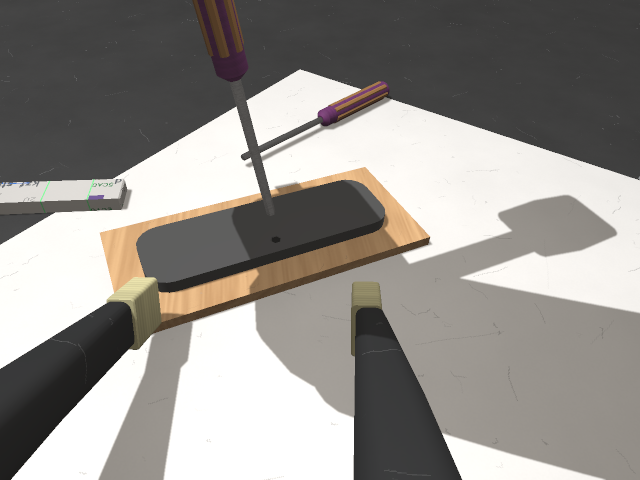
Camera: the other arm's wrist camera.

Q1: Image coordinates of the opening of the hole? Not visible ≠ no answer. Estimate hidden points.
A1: [275, 239]

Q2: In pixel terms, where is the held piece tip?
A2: [271, 213]

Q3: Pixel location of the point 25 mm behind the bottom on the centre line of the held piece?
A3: [258, 166]

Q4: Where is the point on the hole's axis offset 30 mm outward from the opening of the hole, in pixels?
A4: [274, 184]

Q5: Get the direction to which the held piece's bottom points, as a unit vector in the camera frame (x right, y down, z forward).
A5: [0.13, 0.68, 0.72]

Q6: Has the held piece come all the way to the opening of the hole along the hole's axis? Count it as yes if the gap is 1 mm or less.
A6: No

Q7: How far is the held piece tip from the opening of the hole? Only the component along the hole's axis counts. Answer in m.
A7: 0.015 m

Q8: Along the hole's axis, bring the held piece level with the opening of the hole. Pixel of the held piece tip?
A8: [271, 239]

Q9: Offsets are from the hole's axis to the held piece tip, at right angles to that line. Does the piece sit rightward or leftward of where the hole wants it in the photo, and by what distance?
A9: Leftward, 2 mm

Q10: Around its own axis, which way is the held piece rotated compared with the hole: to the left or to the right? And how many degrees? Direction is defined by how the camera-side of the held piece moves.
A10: Can't tell exactly from this view: somewhere between 34 degrees left and 6 degrees right. I'd look again from closer, or from another side.

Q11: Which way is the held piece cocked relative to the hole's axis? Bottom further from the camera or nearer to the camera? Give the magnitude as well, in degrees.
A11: 3 degrees further

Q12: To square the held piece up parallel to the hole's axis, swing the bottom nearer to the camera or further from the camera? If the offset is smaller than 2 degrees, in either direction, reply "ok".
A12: Nearer

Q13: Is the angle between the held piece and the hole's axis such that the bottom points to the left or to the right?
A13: Right

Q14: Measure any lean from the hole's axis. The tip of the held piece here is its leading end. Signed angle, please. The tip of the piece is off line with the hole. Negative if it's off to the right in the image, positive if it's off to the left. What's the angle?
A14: -10°
